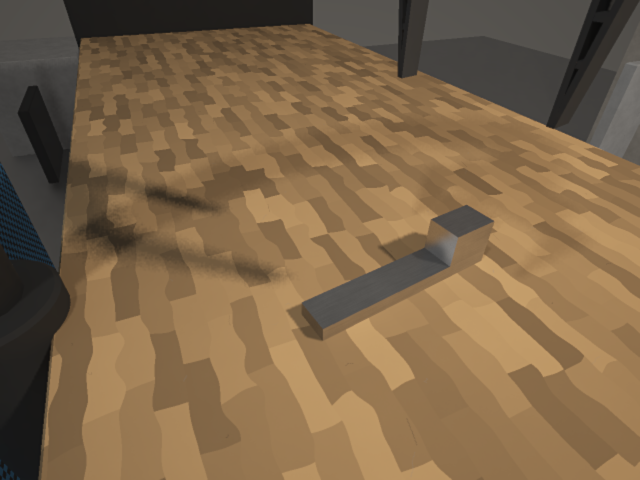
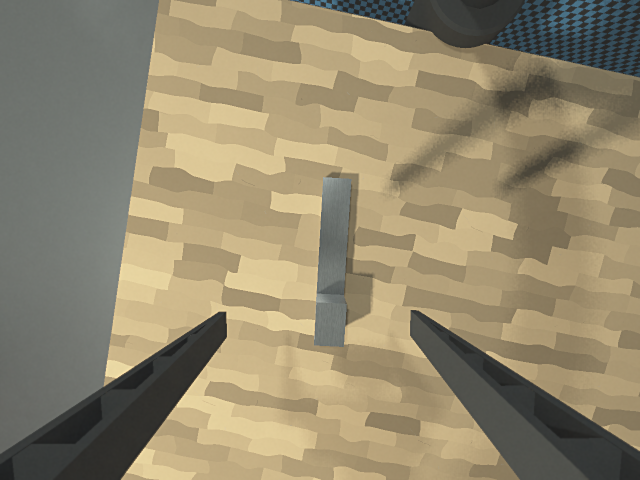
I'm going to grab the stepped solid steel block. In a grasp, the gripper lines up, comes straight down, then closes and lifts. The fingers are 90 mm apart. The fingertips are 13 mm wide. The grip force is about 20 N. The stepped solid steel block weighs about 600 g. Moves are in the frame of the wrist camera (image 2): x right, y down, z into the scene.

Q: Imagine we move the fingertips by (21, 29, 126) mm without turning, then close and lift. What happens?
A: It's held firmly, and lifts cleanly.

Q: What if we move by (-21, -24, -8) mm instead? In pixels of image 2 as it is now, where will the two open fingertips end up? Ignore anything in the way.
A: (173, 278) and (369, 277)

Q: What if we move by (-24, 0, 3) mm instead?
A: (181, 322) and (360, 320)
